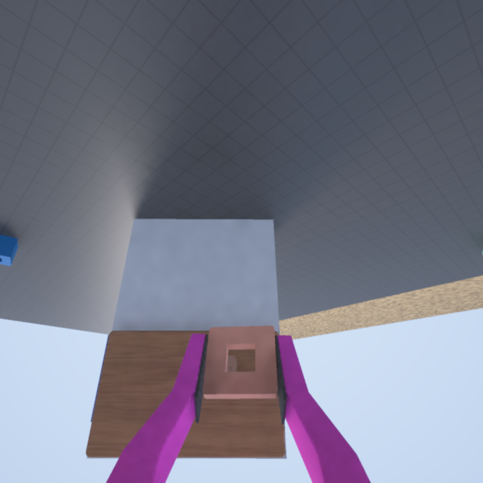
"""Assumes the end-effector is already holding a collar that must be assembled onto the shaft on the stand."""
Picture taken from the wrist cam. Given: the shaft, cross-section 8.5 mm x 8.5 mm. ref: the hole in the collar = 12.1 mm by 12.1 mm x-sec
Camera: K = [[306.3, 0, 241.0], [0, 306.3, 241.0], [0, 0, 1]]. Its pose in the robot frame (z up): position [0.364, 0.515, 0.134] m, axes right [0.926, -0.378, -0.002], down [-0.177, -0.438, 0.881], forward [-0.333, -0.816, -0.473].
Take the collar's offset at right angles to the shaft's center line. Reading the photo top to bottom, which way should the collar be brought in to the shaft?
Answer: Toward the top

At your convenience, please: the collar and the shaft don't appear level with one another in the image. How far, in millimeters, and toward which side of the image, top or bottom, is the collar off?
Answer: Toward the bottom, 0.8 mm

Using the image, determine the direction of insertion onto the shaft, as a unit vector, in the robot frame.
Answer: [-0.38, -0.92, 0.00]

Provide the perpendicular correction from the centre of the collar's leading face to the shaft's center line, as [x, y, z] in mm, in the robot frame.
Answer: [-6.2, 2.6, -0.8]

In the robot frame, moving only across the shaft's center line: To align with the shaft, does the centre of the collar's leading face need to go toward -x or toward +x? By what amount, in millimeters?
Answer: -x, 6.2 mm

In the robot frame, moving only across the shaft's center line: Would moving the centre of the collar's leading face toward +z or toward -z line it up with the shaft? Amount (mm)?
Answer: -z, 0.8 mm

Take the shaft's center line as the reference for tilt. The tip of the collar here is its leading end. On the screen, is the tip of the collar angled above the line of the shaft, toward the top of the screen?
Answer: No

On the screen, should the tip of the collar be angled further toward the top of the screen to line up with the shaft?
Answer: Yes

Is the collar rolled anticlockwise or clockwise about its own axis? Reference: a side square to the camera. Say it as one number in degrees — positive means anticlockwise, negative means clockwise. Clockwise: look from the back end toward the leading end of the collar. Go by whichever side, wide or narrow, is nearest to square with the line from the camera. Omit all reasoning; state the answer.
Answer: -13
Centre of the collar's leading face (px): (241, 362)
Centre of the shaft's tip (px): (227, 364)
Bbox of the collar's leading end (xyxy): [203, 331, 278, 399]
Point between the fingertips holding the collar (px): (241, 345)
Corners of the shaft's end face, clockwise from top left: (218, 355), (236, 355), (236, 374), (217, 374)
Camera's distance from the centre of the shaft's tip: 15.5 cm
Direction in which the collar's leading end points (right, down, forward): [0.10, 0.73, 0.67]
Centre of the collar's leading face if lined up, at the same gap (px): (225, 360)
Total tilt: 20°
